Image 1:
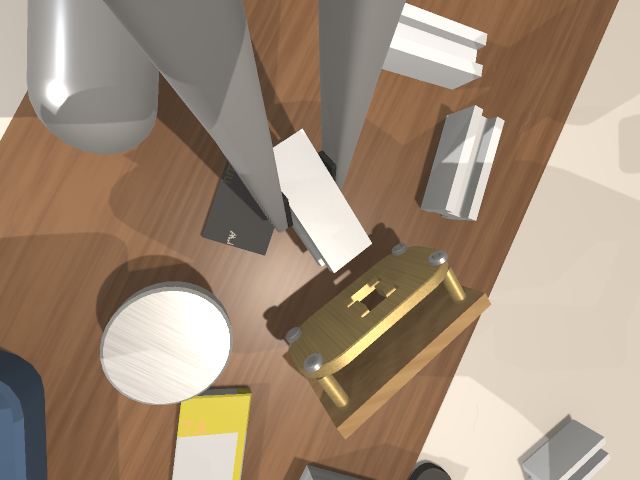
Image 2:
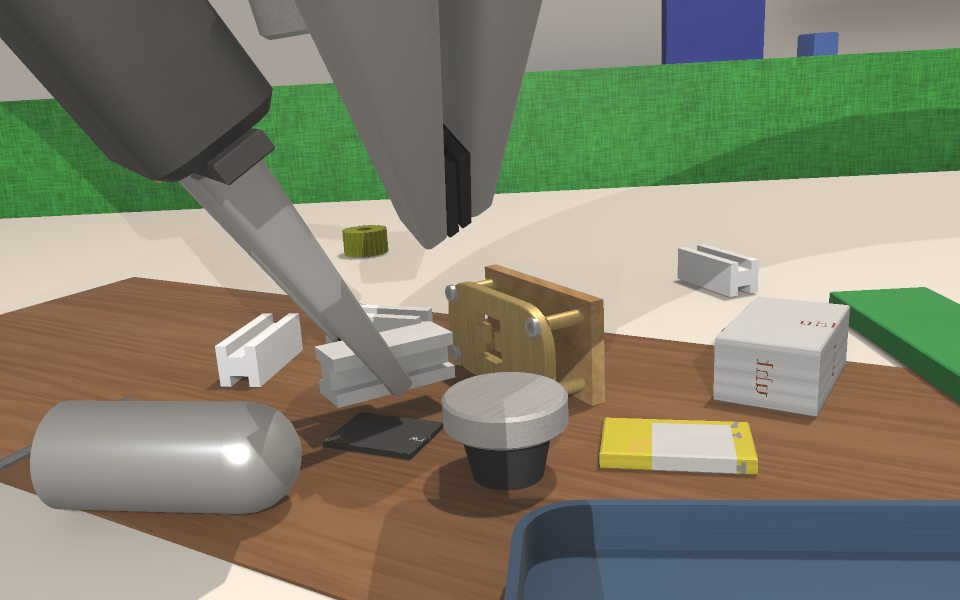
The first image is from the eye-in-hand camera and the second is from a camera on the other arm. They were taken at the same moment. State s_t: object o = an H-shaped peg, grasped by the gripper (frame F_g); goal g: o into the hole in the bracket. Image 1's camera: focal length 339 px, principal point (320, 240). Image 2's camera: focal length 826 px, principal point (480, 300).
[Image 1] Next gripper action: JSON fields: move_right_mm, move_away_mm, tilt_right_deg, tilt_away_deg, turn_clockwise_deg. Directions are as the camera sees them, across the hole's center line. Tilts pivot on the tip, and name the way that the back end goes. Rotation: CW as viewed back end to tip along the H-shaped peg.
{"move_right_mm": 0.0, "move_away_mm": 0.2, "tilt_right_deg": 0, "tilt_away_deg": 0, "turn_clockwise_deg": 0}
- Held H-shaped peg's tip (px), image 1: (343, 254)
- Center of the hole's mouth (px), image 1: (369, 295)
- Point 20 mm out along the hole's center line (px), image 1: (342, 252)
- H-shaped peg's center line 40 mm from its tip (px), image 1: (281, 157)
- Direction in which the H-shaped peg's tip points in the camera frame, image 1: [0.53, 0.80, 0.27]
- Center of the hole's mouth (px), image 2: (488, 338)
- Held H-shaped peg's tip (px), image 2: (442, 348)
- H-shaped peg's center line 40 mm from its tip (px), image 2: (336, 374)
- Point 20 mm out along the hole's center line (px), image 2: (440, 349)
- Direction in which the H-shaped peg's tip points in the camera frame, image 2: [0.86, -0.18, 0.48]
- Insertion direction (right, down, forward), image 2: [0.86, -0.18, 0.48]
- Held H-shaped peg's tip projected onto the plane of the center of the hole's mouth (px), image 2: (488, 337)
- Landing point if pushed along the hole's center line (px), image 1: (370, 295)
